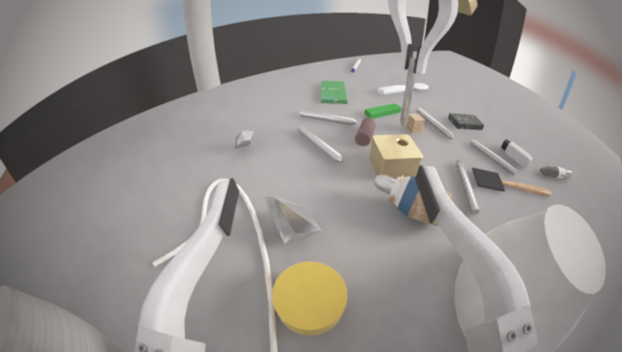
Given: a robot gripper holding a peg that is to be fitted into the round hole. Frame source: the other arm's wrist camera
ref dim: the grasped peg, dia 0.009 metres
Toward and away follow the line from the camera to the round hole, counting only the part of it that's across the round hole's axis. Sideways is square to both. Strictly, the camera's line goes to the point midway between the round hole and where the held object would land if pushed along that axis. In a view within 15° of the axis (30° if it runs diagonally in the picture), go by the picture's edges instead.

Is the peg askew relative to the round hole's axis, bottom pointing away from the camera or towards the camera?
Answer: Towards
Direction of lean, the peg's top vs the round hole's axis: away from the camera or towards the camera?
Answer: Away
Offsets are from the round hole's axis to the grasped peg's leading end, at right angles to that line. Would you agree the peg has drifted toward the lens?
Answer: No
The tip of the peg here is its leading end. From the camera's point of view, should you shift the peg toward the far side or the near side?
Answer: The near side
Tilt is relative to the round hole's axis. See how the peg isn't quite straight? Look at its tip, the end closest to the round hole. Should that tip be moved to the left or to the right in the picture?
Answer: Left
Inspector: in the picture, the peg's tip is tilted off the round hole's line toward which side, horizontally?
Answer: Right
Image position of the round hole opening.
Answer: (402, 142)
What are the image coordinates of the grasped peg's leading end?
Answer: (402, 125)
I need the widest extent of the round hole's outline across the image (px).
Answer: 11 px
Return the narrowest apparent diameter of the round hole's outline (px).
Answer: 6 px
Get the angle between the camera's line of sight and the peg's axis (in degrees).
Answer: 65°
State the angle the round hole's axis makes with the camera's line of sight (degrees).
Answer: 58°
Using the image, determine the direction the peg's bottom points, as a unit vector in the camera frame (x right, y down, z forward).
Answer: [0.02, 0.77, 0.64]
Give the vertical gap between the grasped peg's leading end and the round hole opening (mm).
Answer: 1 mm
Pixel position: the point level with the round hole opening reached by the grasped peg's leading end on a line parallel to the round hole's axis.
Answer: (402, 126)
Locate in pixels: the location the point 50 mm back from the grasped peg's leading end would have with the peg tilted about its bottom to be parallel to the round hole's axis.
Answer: (411, 85)
